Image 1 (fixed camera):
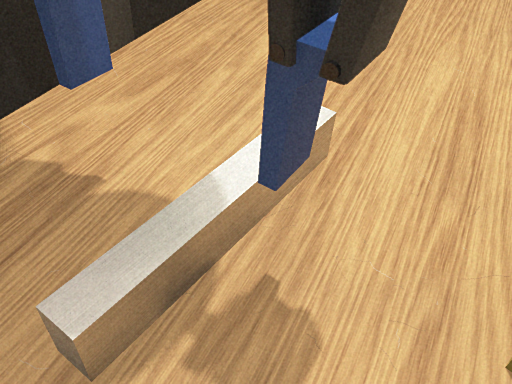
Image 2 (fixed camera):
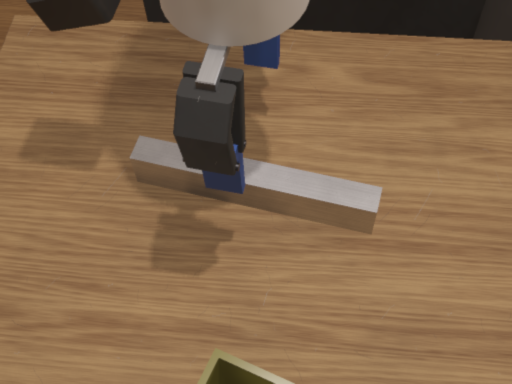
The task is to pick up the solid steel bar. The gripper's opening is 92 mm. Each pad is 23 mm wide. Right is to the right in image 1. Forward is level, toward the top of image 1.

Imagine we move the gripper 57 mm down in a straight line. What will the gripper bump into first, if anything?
Nothing
